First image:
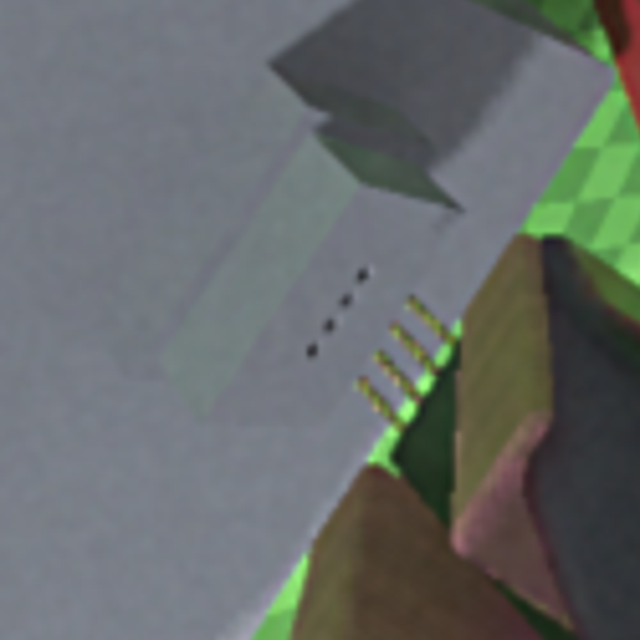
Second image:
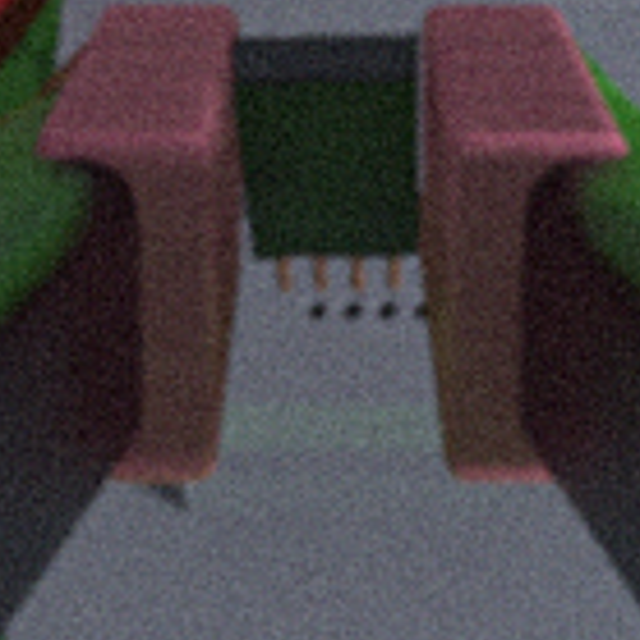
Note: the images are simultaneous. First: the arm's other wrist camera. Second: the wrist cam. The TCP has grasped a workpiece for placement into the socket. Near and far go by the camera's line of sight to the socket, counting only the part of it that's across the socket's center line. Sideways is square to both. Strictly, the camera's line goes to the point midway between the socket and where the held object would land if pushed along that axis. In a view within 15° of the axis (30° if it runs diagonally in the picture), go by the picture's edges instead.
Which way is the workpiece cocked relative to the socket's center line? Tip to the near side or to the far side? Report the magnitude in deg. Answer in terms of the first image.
0.6° to the far side
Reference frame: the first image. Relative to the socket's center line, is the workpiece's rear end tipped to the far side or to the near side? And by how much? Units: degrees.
0.6° to the near side
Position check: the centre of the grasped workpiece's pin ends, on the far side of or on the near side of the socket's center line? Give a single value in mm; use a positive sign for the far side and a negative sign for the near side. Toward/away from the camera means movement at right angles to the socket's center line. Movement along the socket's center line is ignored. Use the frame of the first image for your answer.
-2.4
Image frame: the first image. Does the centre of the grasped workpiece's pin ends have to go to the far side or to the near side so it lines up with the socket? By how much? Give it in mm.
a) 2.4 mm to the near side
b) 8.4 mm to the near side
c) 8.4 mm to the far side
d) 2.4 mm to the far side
d
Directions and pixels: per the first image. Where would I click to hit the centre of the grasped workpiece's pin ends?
(385, 340)
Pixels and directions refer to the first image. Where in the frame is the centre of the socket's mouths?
(340, 312)
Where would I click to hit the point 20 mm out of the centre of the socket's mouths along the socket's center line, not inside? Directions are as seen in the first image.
(488, 487)
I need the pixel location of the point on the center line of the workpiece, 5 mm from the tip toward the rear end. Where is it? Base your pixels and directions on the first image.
(423, 381)
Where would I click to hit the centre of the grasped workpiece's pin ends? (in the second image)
(339, 286)
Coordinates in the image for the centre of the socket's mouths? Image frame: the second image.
(368, 309)
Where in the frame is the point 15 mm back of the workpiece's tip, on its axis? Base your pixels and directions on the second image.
(332, 169)
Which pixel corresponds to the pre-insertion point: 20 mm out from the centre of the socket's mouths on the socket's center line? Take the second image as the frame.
(372, 159)
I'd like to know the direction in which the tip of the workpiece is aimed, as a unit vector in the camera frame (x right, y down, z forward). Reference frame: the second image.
[0.04, 0.57, 0.82]
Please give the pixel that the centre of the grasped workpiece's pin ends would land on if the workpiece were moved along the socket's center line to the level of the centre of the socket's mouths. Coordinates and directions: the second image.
(339, 330)
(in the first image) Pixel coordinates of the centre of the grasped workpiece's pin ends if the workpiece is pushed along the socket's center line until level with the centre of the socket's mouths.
(341, 289)
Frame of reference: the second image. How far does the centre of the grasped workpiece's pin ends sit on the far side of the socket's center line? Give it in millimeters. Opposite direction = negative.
-1.8
